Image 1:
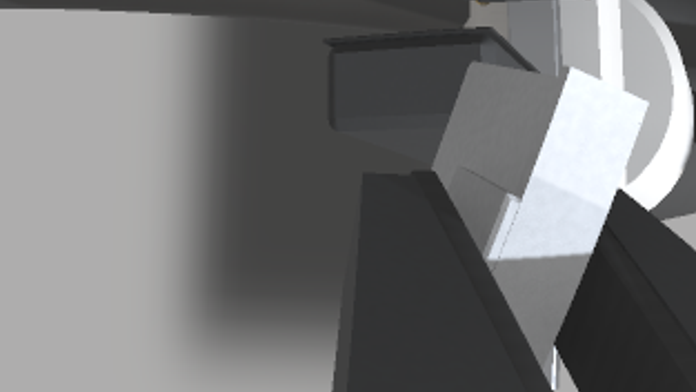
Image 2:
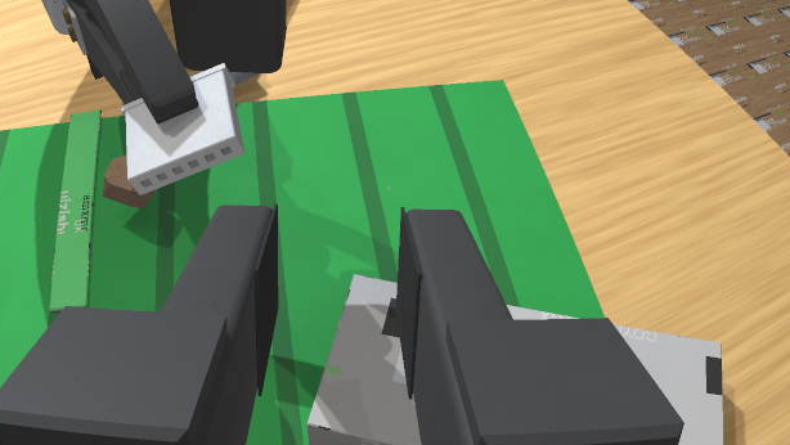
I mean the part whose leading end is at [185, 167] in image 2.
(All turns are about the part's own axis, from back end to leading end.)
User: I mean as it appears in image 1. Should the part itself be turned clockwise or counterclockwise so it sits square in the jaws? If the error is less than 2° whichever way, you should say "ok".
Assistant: Counterclockwise
